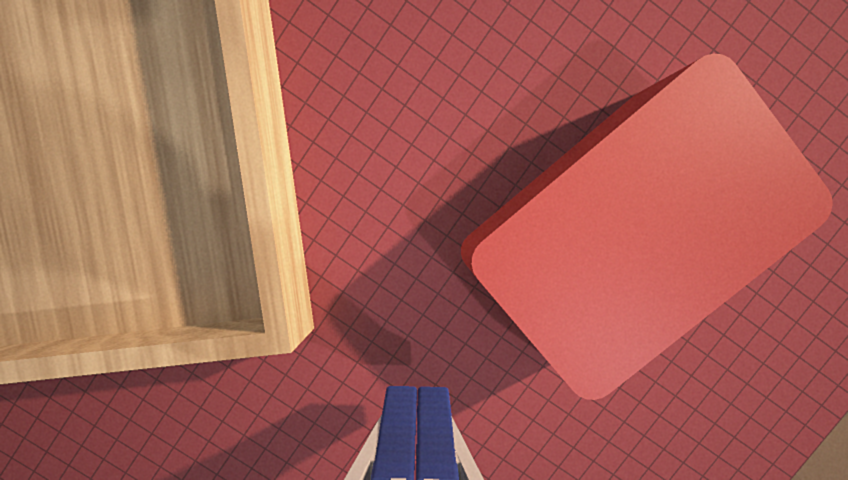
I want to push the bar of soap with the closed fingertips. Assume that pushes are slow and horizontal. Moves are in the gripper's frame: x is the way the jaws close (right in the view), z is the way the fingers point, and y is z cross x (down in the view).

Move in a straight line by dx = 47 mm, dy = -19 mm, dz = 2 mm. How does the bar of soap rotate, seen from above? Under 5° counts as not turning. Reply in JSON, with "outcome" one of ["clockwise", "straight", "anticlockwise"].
{"outcome": "anticlockwise"}
